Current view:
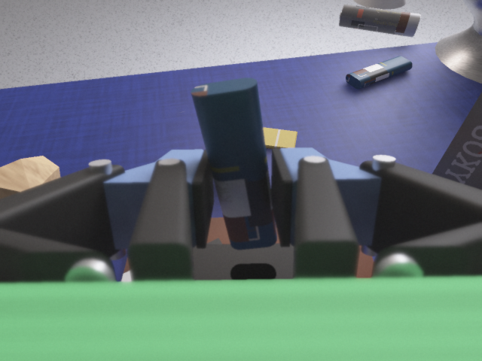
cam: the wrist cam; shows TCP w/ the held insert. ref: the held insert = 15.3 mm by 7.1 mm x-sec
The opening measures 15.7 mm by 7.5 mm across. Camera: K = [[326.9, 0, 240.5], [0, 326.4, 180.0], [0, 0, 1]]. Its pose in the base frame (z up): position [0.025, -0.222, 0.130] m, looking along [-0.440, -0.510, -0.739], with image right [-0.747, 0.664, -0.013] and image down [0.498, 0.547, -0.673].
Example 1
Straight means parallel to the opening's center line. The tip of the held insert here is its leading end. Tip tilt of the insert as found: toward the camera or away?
As found, the tip is tilted 10° toward the camera.

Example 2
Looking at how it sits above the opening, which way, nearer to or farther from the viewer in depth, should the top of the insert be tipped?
Toward the viewer

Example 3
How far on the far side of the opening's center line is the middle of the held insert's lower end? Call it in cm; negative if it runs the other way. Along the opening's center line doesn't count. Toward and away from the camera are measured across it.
0.5

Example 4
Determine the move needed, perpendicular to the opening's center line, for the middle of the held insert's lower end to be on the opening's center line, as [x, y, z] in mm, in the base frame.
[3.6, 4.0, 0.0]

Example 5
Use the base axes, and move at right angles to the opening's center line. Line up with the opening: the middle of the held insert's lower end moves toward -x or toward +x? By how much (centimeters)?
0.4 cm +x

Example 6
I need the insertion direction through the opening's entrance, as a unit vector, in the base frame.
[0.00, 0.00, -1.00]

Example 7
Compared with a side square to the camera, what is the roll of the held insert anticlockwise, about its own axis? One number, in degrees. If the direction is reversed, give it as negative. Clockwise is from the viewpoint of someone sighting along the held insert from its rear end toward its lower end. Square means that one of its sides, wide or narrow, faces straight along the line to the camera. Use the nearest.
-7

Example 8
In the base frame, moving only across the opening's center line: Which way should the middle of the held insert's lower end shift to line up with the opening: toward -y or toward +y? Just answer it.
+y

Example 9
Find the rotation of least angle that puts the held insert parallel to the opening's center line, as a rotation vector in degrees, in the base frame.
[-13, 1, 0]

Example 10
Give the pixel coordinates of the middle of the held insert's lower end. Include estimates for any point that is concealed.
(253, 240)

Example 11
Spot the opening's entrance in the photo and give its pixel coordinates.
(253, 273)

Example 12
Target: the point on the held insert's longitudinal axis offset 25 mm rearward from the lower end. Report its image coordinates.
(241, 179)

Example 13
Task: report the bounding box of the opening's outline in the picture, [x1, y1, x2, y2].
[230, 263, 276, 284]

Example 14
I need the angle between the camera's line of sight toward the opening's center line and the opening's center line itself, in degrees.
26

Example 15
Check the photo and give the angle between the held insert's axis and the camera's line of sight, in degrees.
43

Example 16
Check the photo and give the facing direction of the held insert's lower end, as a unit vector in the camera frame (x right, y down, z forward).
[0.15, 0.79, 0.60]

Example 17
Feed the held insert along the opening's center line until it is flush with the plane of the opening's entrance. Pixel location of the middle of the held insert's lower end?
(253, 259)

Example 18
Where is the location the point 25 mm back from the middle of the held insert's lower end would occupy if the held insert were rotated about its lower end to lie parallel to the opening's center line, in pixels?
(255, 189)
